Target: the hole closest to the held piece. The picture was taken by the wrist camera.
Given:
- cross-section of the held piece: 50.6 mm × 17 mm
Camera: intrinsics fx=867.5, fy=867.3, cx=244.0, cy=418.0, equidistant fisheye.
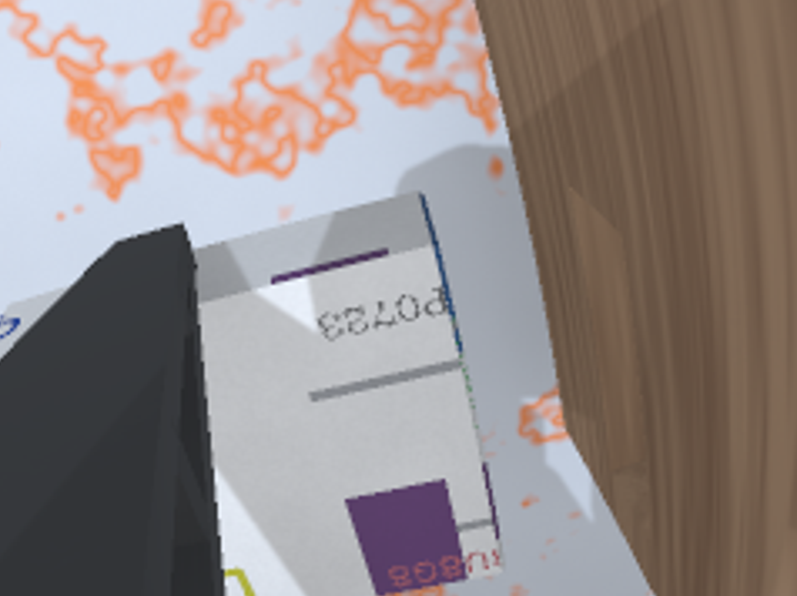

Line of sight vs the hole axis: 75°
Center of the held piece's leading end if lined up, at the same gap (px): (471, 418)

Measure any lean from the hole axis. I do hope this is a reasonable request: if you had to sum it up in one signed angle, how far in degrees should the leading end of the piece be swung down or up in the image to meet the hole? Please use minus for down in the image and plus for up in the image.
+5°

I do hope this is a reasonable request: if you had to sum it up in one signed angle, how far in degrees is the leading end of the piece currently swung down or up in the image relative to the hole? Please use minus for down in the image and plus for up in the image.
-5°
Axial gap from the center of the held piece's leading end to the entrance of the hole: 22.4 mm
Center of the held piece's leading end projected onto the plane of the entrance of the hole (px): (628, 342)
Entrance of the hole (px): (617, 372)

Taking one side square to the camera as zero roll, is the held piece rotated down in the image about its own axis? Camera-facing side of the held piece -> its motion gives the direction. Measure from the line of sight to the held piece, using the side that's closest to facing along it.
Yes
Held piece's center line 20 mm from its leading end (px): (323, 424)

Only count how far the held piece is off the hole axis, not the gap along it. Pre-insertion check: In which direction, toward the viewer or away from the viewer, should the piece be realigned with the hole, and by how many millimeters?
Away from the viewer, 10.5 mm

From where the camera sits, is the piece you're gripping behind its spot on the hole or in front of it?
In front
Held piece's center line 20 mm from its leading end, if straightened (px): (324, 436)
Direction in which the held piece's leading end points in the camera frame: [0.95, -0.21, -0.25]
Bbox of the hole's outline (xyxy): [569, 186, 649, 541]
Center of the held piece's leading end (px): (471, 391)

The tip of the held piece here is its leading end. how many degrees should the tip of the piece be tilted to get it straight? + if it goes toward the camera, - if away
-5°

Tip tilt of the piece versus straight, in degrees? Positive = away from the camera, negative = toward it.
-5°
